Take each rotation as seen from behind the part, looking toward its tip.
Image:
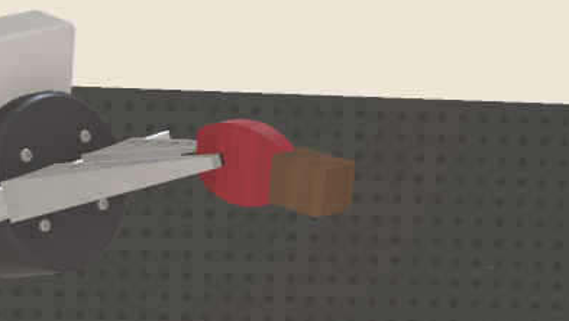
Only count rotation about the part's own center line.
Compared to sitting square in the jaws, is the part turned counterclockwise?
yes
